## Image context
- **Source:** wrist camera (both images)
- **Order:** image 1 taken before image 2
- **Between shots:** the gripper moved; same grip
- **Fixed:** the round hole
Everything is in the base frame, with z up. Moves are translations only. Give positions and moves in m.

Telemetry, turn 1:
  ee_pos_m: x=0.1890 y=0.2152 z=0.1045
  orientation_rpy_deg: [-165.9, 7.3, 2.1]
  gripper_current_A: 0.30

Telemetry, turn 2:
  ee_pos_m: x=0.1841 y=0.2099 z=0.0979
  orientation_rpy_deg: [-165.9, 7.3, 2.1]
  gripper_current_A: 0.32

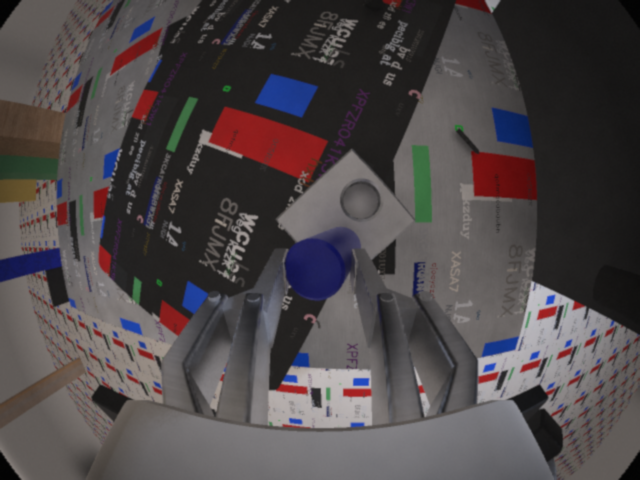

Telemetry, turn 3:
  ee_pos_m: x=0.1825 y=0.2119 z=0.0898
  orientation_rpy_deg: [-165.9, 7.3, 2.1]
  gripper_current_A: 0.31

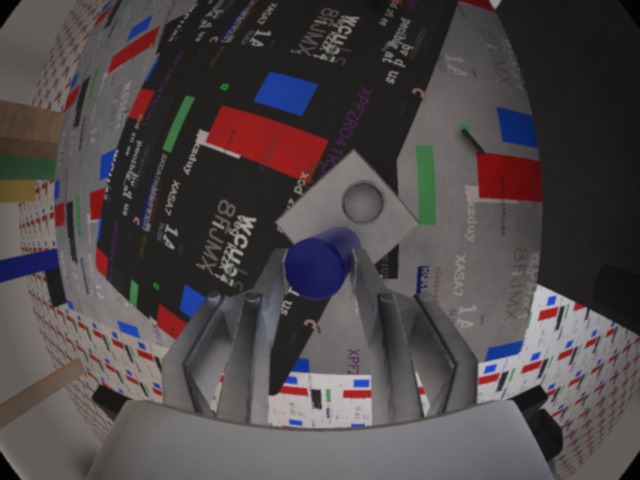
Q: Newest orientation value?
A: [-165.9, 7.3, 2.1]
